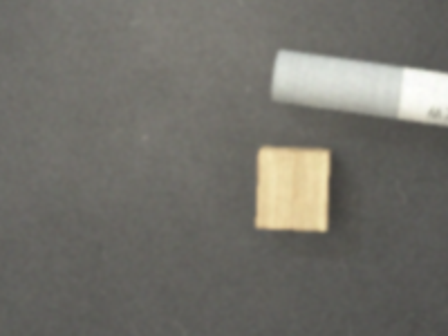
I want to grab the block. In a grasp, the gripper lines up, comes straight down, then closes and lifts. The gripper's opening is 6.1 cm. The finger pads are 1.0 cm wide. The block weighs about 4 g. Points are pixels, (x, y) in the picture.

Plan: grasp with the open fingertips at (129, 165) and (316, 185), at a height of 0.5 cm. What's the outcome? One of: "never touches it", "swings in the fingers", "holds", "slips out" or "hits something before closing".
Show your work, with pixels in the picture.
Way in: a finger hits the block at (319, 173).
Answer: hits something before closing
